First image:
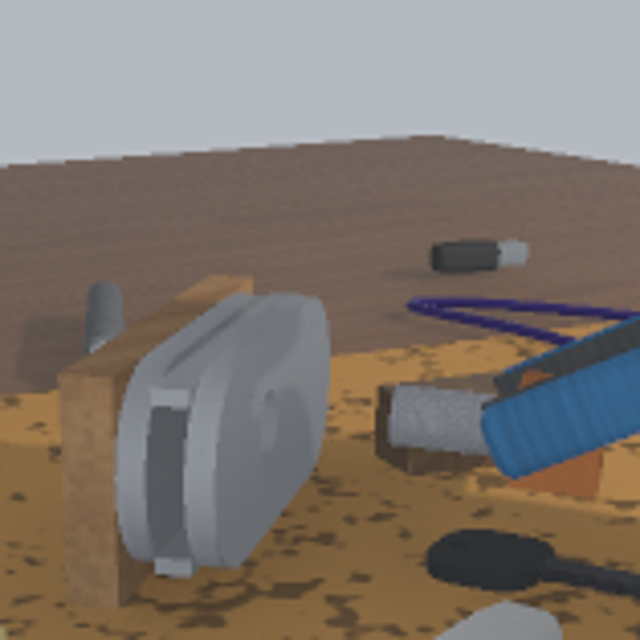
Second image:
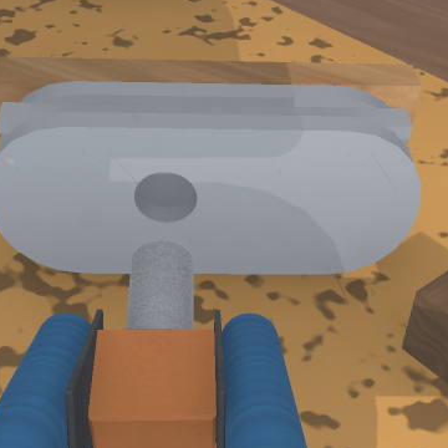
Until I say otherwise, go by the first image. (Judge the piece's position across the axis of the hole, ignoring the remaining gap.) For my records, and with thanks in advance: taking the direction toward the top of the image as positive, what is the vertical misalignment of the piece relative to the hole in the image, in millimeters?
+3 mm

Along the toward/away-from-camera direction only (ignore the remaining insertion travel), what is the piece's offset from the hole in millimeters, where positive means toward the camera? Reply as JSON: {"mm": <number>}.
{"mm": 1}

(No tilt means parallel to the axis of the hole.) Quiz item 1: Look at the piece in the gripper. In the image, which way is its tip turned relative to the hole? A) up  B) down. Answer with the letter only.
A

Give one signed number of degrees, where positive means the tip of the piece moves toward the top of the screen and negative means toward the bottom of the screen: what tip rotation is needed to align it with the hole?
-2
